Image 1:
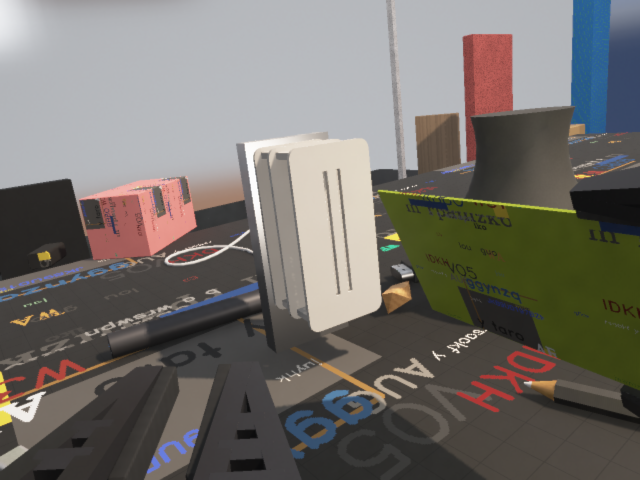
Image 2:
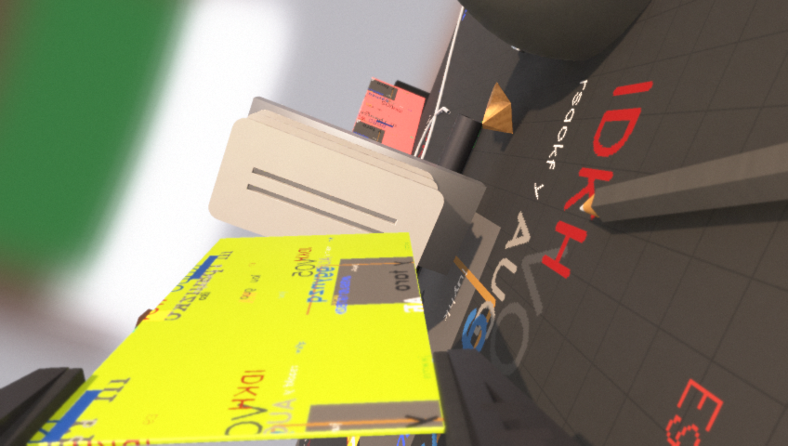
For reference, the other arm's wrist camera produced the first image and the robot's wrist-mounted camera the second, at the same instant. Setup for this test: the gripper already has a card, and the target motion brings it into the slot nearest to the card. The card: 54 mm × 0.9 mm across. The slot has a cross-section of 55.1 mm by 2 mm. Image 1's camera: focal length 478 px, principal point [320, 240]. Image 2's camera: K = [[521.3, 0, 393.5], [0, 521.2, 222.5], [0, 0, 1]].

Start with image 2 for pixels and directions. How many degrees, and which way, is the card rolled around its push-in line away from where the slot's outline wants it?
23° counterclockwise.
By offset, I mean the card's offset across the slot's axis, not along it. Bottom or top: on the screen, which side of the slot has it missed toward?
bottom
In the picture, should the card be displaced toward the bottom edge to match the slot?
No
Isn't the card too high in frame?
No
